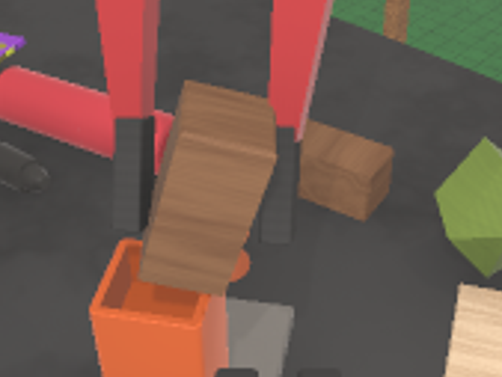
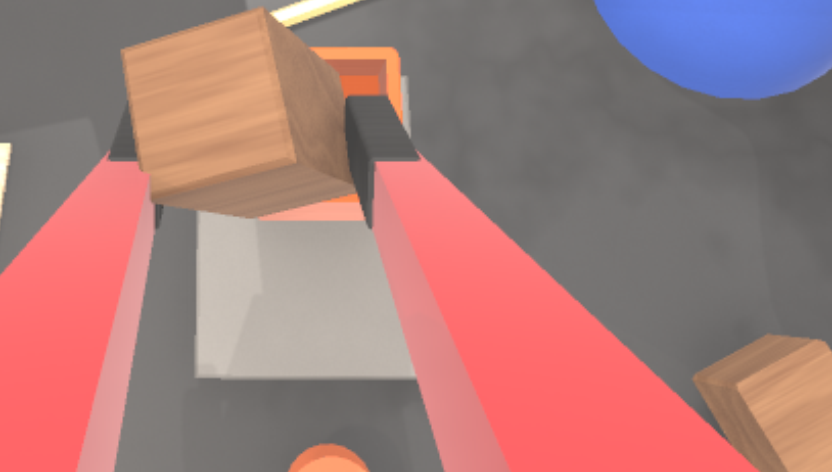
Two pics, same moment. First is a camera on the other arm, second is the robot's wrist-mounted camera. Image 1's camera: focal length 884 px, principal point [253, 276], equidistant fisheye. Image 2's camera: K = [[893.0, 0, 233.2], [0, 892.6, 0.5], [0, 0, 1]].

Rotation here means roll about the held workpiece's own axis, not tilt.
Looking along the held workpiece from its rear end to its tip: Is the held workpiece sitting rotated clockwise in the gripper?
No
